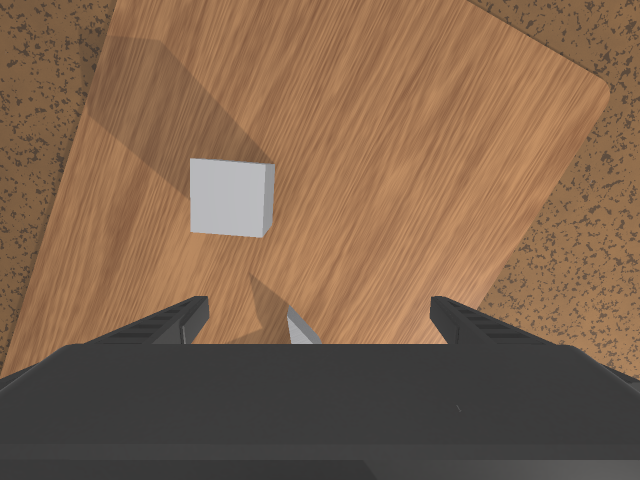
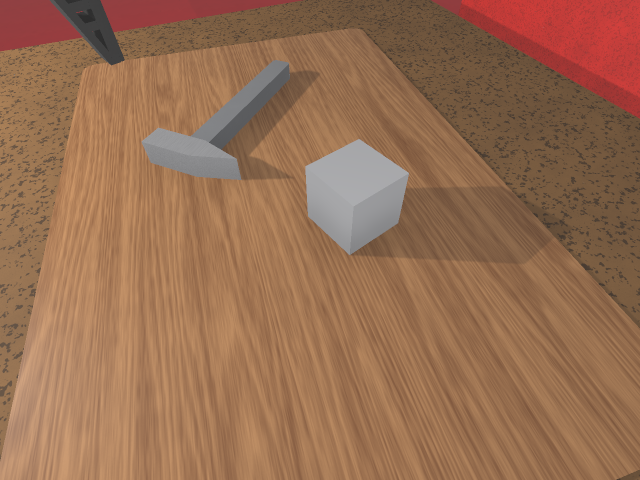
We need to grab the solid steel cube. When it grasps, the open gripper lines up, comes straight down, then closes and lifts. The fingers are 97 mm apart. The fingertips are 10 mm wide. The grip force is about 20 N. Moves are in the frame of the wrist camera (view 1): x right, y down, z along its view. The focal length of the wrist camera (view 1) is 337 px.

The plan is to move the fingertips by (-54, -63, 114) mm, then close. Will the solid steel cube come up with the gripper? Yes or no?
Yes
